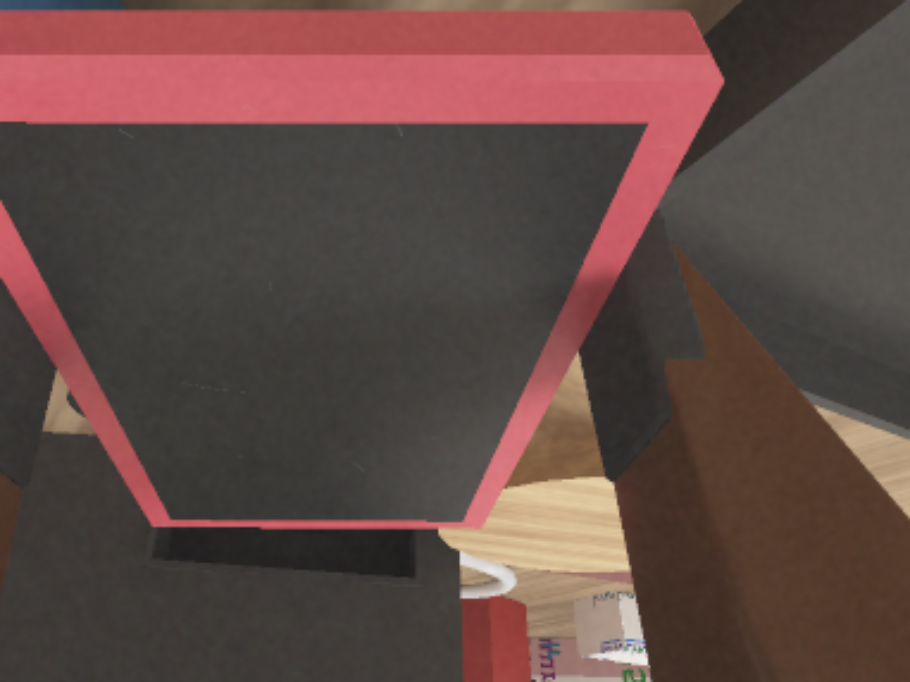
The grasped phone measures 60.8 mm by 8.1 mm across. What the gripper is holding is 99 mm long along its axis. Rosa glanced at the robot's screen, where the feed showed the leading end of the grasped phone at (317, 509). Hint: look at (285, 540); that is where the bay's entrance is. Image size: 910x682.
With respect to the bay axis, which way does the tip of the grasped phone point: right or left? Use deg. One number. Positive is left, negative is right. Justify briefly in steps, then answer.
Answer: Tip at (317, 509)
50 mm back along its center line: (312, 373)
If it were straight, that would be at (310, 386)
The difference has a component of 1.9 px right
At about 7.67 px/mm, that's 1.9 / 7.67 = 0.2 mm
Its tail end leans asin(0.2 / 50) = 0° that way
Final answer: 0
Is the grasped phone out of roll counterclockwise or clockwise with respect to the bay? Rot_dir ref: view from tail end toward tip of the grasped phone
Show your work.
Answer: Across its tip, its midline runs from (163, 508) to (471, 509)
Matched to the bay, that would run from (165, 498) to (472, 519)
So it's rolled about 4° counterclockwise
Final answer: Counterclockwise
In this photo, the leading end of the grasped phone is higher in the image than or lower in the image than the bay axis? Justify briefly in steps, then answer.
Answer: Tip at (317, 509), bay at (285, 540)
Gap along the axis ≈ 49.3 mm
Pushed straight in, it lands at (320, 571)
Its miss has a component of 31.0 px down in the image
Scale that way ≈ 4.06 px/mm
Offset = 31.0 / 4.06 = 7.6 mm
Final answer: Lower
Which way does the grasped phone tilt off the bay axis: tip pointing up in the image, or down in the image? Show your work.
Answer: Tip at (317, 509)
50 mm back along its center line: (312, 373)
If it were straight, that would be at (310, 386)
The difference has a component of 13.7 px up in the image
At about 6.8 px/mm, that's 13.7 / 6.8 = 2.0 mm
Its tail end leans asin(2.0 / 50) = 2° that way, so its tip points down in the image
Final answer: Down
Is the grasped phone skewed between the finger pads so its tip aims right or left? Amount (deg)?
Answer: 3° left
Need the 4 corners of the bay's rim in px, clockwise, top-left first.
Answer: (162, 505), (415, 523), (415, 578), (151, 559)
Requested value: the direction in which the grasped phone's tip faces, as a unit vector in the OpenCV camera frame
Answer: [0.00, 0.57, 0.82]
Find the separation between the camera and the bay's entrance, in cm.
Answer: 18.7 cm
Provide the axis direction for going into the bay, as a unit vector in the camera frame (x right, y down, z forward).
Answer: [0.01, 0.54, 0.84]
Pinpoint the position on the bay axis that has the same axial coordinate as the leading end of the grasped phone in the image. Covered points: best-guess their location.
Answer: (271, 470)
